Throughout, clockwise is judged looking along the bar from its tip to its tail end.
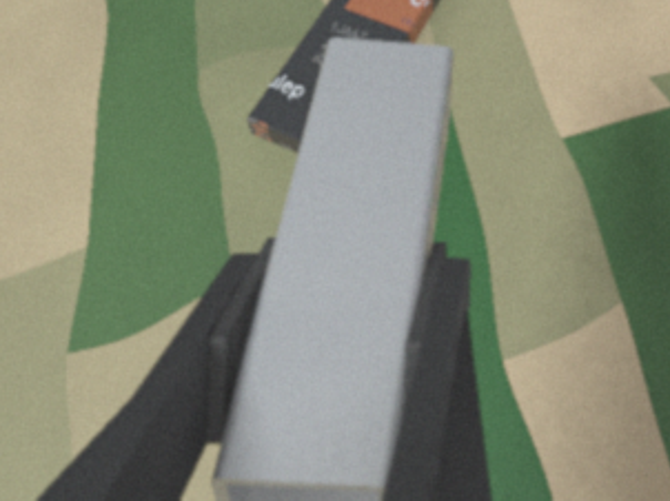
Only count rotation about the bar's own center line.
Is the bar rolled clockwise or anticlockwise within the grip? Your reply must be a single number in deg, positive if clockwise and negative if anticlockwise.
-5

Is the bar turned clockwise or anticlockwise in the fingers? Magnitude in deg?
5° anticlockwise

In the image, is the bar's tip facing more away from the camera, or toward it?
Away
